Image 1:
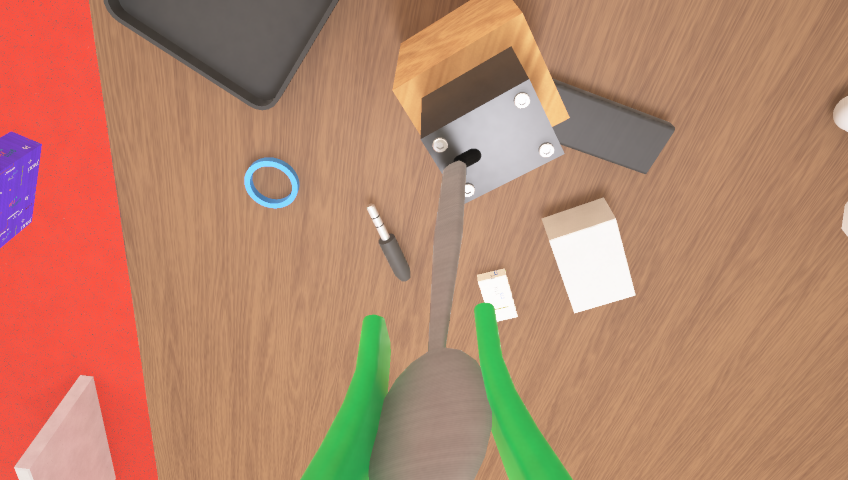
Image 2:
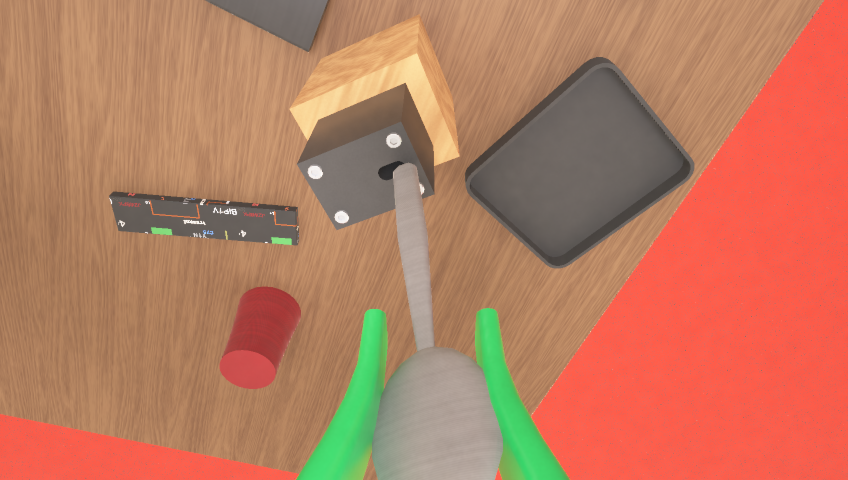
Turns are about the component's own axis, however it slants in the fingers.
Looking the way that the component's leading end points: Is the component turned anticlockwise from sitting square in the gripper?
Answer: Yes
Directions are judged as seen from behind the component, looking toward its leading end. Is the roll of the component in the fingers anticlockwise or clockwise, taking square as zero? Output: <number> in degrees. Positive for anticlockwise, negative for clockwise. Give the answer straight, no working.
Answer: +18.3
